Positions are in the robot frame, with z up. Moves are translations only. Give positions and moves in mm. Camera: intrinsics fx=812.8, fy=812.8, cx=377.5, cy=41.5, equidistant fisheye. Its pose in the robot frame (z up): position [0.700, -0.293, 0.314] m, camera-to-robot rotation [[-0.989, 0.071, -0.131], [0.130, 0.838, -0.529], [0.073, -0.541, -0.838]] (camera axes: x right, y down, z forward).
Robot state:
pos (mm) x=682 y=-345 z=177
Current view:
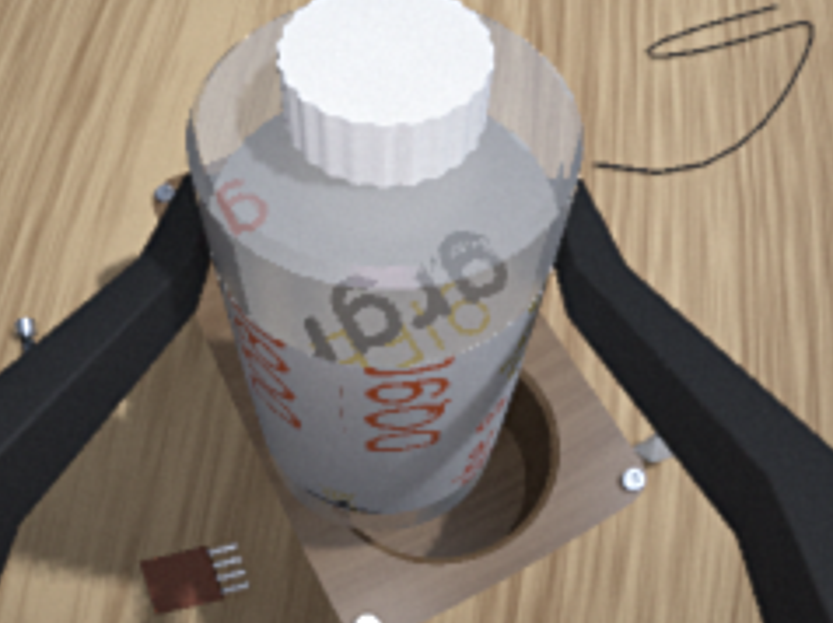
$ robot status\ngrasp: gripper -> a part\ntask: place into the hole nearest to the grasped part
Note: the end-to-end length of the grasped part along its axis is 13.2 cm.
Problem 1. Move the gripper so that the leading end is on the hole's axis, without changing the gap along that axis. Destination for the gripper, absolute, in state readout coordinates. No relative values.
x=666 y=-341 z=179
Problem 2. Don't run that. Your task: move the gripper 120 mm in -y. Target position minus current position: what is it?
x=0 y=-120 z=0
